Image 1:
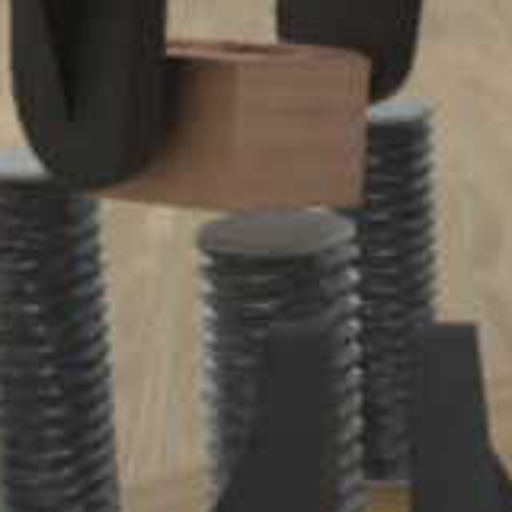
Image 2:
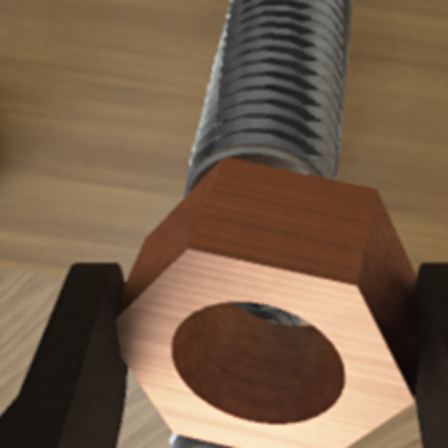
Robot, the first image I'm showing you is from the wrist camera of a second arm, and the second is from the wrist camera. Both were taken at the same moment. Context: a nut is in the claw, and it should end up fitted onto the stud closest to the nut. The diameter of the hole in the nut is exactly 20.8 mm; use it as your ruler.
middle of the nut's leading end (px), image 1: [217, 189]
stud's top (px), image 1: [275, 226]
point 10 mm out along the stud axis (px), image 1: [272, 144]
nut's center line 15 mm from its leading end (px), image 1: [223, 64]
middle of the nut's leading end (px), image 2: [285, 267]
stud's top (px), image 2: [257, 209]
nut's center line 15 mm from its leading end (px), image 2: [260, 353]
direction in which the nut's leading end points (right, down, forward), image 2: [0.19, -0.62, 0.76]
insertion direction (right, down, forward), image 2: [0.09, -0.64, 0.76]
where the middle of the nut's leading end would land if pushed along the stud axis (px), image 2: [288, 244]
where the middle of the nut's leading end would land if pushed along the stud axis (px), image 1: [219, 225]
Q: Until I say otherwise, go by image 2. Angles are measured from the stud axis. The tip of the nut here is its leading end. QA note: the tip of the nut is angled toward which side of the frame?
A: Right
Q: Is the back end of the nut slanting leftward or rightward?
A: It slants leftward.
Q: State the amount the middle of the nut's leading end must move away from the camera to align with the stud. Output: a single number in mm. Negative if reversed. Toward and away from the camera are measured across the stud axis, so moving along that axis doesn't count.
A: -5
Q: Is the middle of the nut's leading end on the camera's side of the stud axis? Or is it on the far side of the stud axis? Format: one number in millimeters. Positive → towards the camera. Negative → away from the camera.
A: -5
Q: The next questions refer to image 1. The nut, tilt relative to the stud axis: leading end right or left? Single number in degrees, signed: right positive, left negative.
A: -5
